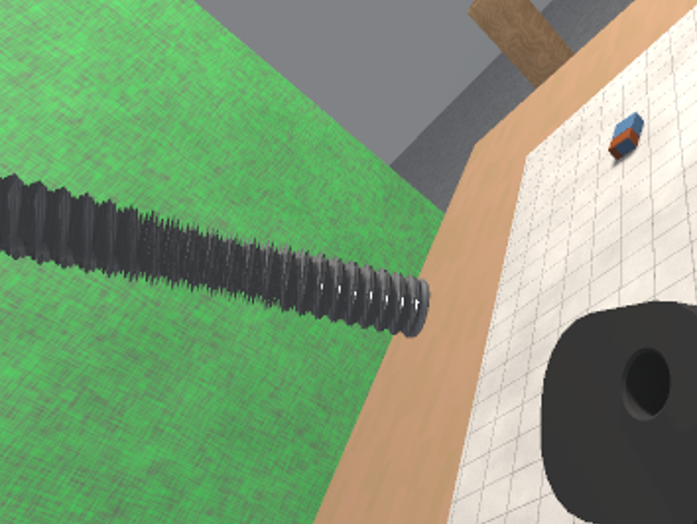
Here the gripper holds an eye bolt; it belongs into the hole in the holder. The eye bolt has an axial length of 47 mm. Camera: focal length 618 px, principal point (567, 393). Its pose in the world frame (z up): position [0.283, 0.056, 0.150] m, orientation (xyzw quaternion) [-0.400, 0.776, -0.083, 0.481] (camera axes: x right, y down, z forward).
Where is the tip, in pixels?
(419, 309)

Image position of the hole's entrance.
(644, 384)

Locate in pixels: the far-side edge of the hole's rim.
(623, 380)

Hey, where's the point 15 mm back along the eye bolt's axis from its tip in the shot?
(204, 260)

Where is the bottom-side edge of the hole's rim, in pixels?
(640, 416)

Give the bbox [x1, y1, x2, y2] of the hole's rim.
[623, 351, 667, 416]

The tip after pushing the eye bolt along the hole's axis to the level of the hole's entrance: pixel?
(594, 332)

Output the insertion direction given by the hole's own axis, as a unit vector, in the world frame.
[0.25, -0.40, -0.88]

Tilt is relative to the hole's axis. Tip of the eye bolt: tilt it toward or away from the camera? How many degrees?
Away, 4°

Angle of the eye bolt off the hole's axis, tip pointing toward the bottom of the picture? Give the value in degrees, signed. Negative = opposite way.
+5

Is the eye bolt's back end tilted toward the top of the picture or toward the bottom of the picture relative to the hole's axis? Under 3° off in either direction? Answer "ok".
up

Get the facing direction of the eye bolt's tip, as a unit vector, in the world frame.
[0.16, -0.36, -0.92]

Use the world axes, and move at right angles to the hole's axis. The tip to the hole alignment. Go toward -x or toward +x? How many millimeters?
8.7 mm -x

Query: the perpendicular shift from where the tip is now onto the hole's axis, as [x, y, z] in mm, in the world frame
[-8.7, -1.1, -2.0]

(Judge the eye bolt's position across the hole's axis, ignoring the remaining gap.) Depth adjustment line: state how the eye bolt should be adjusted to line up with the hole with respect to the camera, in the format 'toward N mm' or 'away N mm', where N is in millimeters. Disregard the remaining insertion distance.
toward 7.9 mm

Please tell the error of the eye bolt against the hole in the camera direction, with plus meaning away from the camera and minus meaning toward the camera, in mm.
+7.9 mm
